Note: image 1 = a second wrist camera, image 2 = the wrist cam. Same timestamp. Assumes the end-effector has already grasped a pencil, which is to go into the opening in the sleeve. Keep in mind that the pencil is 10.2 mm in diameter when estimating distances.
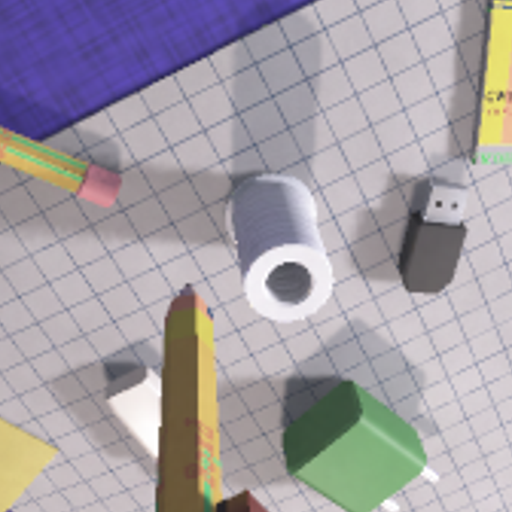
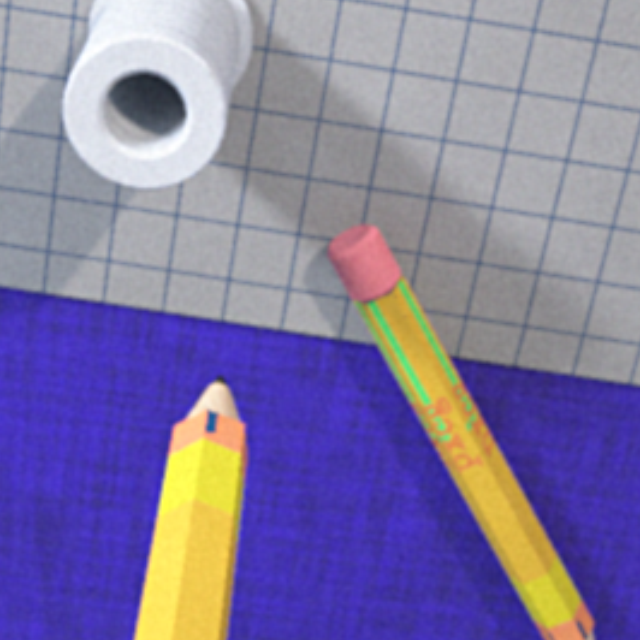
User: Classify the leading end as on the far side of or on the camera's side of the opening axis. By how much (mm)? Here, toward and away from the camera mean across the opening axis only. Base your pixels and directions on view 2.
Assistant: 25 mm to the far side

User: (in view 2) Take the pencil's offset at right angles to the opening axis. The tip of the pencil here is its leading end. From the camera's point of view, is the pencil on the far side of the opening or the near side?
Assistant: The far side

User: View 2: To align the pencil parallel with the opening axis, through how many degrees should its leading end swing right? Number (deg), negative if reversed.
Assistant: 0

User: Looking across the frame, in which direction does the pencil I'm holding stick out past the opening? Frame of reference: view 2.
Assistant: To the right.

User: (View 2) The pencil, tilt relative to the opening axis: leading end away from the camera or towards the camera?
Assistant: Towards

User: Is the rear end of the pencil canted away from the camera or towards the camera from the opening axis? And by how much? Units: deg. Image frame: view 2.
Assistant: 5° away
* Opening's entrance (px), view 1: (288, 283)
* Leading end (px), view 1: (188, 284)
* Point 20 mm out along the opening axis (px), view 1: (299, 325)
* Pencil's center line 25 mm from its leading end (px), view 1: (188, 338)
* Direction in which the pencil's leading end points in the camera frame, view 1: [0.00, -0.29, 0.96]
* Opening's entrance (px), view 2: (144, 114)
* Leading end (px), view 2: (220, 378)
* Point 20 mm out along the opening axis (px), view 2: (128, 164)
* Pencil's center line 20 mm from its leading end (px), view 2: (207, 467)
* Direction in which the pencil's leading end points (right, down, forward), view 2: [0.03, -0.48, 0.88]
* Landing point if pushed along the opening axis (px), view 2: (231, 294)
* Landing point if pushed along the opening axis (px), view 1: (185, 232)

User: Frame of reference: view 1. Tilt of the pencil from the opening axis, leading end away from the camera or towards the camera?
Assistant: Away

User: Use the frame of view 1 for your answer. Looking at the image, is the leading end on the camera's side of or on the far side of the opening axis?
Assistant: Camera's side

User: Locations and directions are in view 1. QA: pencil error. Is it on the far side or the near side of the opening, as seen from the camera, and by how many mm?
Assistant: Near side, 20 mm
